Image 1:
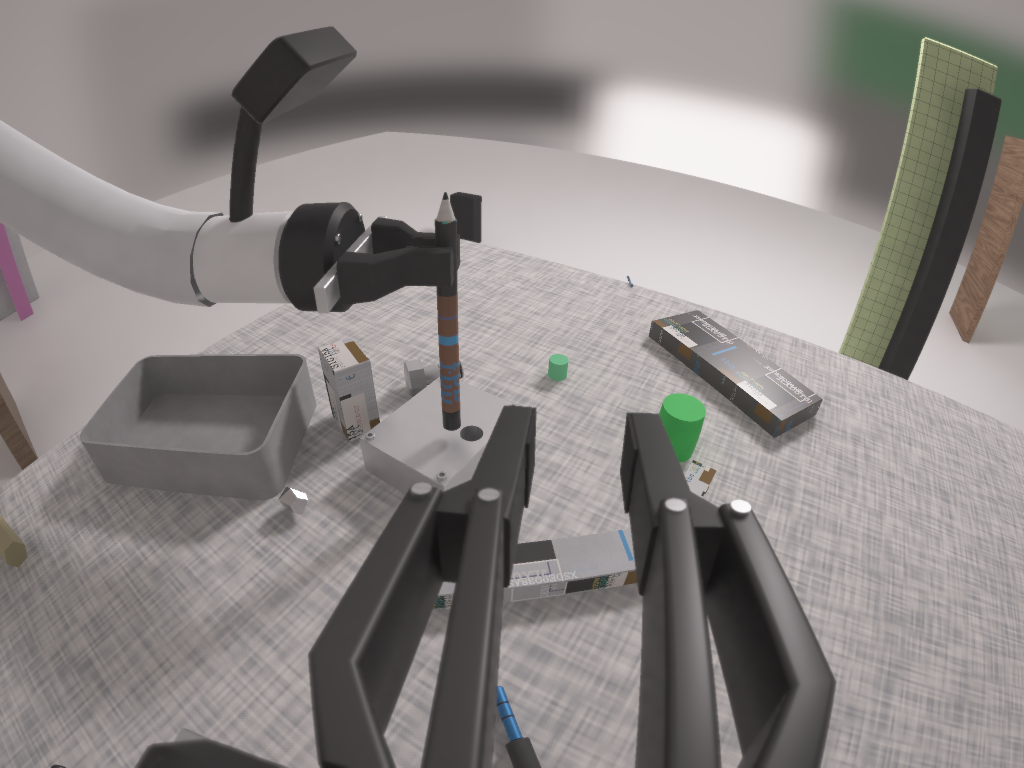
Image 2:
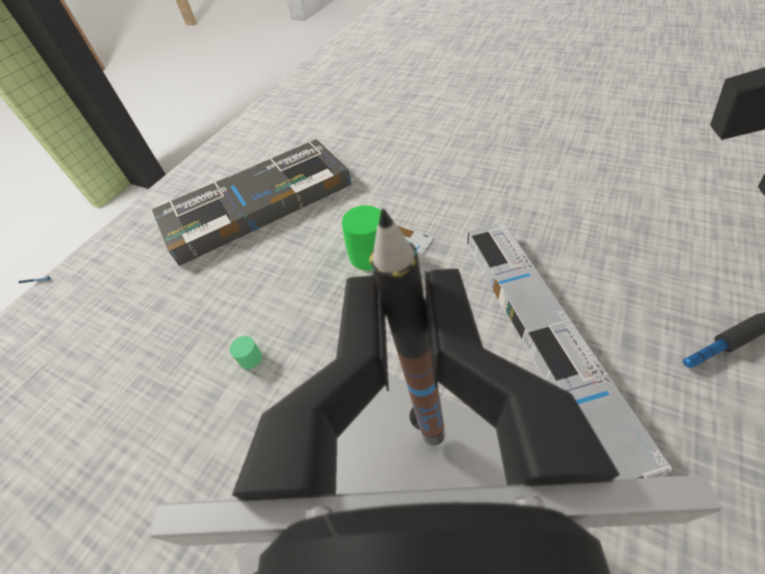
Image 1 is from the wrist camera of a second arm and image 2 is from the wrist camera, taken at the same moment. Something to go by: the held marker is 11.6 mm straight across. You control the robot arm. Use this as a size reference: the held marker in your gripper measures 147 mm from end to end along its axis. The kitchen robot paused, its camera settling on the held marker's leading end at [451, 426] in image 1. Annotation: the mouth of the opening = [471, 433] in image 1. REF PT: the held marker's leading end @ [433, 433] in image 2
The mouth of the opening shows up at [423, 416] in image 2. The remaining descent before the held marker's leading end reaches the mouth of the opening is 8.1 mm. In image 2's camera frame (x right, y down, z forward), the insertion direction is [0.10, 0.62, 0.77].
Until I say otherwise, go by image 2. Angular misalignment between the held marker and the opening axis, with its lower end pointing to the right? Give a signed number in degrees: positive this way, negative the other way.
4
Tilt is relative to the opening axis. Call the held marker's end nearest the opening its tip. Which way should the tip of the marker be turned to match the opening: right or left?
Left
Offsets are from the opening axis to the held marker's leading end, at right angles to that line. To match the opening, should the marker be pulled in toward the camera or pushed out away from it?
Pushed out
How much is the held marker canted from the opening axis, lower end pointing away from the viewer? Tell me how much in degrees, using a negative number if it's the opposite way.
1
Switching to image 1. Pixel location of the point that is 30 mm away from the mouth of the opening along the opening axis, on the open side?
[470, 397]
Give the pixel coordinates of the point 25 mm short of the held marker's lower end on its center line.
[450, 393]
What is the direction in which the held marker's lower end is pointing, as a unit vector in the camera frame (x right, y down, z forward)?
[-0.03, 0.85, 0.53]
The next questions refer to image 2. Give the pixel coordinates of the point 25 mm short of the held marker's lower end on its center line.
[429, 415]
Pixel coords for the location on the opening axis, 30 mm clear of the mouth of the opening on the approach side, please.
[423, 392]
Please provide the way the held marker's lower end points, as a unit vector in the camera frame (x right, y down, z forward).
[0.18, 0.61, 0.77]
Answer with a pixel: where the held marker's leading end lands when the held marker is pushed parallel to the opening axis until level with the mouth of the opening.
[433, 439]
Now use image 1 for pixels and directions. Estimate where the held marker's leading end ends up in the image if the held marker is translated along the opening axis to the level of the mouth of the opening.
[452, 435]
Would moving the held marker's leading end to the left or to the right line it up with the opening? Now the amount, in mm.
Right, 12.4 mm
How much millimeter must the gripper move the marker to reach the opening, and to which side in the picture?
12.4 mm to the right
